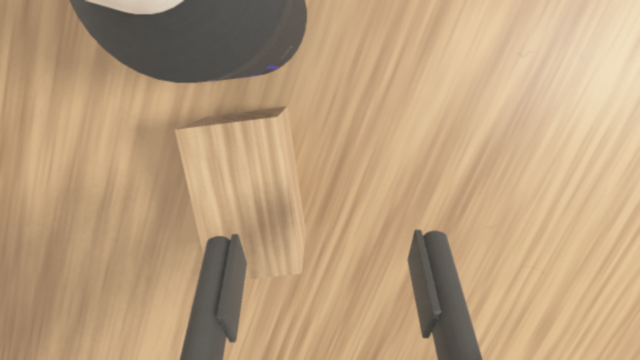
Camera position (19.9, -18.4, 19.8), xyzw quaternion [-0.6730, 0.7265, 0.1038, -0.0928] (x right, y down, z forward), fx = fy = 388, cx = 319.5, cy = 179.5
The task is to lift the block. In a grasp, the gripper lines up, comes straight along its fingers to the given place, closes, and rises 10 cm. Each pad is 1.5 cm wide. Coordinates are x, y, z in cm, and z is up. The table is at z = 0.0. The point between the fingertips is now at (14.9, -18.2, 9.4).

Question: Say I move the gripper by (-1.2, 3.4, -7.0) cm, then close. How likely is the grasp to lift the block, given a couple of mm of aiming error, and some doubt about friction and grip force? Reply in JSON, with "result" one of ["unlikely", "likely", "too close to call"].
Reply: {"result": "likely"}

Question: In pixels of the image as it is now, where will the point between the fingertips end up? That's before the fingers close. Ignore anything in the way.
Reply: (256, 209)

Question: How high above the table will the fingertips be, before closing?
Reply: 2.3 cm

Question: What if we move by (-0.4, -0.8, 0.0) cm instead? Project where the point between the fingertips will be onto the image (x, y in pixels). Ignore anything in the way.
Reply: (356, 256)

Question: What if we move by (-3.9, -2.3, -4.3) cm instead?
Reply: (385, 282)
